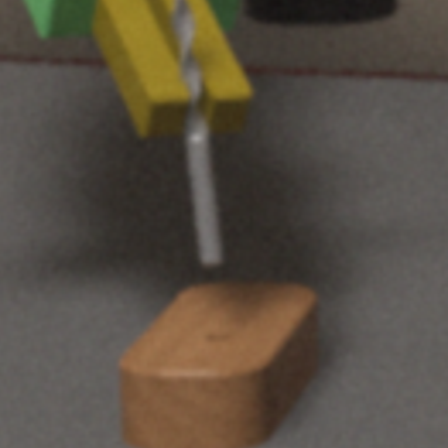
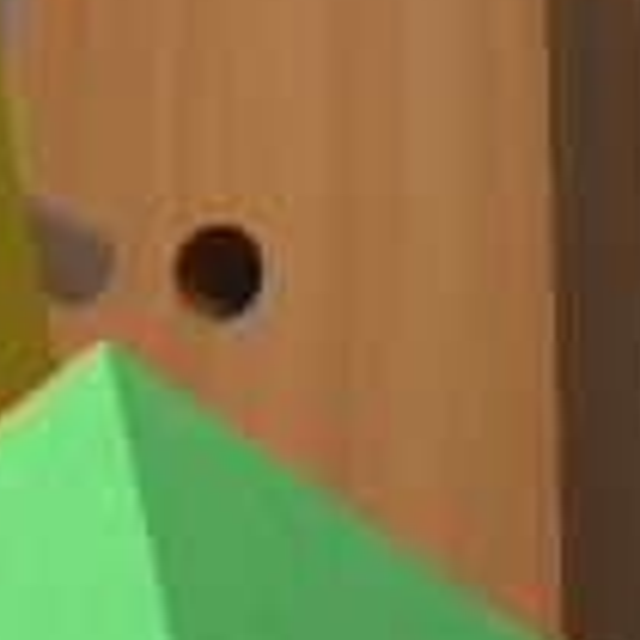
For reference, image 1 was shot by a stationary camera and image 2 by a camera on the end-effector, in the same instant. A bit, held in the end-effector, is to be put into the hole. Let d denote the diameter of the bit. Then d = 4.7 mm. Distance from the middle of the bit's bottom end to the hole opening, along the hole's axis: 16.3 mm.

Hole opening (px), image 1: [217, 337]
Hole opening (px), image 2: [218, 273]
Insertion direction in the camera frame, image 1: [0.00, 0.98, 0.21]
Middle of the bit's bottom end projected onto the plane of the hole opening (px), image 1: [214, 335]

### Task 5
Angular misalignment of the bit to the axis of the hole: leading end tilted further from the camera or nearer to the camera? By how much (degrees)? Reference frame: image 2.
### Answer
Unclear from this view: probably between 14° nearer and 19° further. I'd look again from closer, or from another side.
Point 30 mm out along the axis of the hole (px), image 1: [214, 203]

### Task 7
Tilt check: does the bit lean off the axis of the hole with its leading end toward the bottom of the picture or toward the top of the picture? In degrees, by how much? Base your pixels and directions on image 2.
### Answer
Unclear from this view: somewhere between 6° up and 23° down. I'd look again from closer, or from another side.

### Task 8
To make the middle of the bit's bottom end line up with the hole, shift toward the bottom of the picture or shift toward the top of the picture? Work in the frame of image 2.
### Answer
Up
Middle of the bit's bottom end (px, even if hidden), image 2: [76, 261]
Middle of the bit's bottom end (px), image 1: [212, 262]
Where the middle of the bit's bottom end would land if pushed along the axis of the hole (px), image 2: [238, 312]

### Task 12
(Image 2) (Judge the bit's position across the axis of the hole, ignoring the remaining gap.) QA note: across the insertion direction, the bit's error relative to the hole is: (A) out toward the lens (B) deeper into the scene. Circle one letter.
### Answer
A

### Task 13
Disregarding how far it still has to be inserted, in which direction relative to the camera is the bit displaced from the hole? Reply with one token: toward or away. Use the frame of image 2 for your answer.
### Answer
toward

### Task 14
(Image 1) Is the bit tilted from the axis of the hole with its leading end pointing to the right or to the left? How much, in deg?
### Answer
5° right

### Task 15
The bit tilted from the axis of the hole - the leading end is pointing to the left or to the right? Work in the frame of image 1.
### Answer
Right

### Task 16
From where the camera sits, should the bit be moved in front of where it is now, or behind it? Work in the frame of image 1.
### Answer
in front

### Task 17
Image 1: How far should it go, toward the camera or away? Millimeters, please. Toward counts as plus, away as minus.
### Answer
+2.3 mm
